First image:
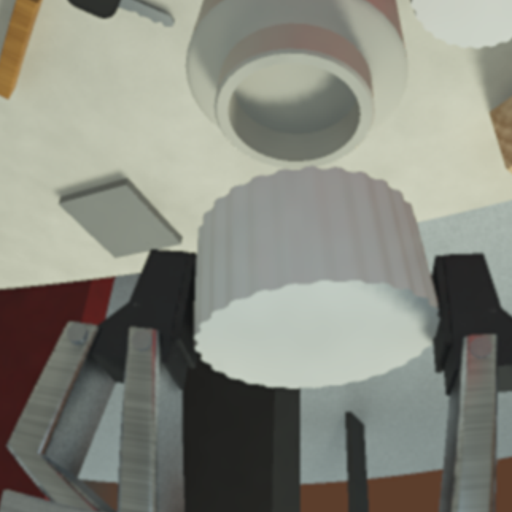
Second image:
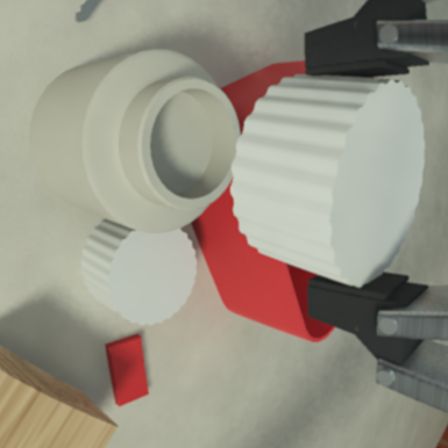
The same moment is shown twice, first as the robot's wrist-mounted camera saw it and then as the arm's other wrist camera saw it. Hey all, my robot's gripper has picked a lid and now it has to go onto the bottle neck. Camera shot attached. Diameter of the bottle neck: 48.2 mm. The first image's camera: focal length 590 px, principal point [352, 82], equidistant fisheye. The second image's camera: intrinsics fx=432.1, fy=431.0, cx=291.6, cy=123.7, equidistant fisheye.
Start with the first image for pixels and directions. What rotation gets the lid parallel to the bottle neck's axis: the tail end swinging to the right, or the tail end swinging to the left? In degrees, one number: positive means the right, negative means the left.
-5

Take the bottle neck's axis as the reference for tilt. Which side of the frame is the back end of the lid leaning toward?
Right

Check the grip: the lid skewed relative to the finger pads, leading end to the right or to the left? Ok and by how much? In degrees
left, 8 degrees
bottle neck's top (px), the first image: [294, 116]
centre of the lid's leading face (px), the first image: [307, 239]
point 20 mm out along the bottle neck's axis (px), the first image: [291, 165]
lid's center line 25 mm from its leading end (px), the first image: [317, 330]
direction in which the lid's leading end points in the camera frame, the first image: [-0.13, -0.63, 0.77]
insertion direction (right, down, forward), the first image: [-0.04, -0.63, 0.78]
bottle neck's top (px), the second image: [195, 143]
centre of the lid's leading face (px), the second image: [297, 167]
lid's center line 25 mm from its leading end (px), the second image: [375, 182]
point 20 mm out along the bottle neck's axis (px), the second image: [235, 146]
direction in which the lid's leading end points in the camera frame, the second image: [-0.79, -0.11, 0.60]
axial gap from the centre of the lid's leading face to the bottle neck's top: 44.9 mm
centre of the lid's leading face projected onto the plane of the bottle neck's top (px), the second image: [195, 157]
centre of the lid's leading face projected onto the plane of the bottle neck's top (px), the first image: [310, 116]

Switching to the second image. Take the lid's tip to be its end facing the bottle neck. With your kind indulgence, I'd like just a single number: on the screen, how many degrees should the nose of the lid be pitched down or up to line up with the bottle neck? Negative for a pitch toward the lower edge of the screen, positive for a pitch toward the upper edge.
-5°

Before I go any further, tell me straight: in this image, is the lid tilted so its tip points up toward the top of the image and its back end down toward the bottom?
Yes
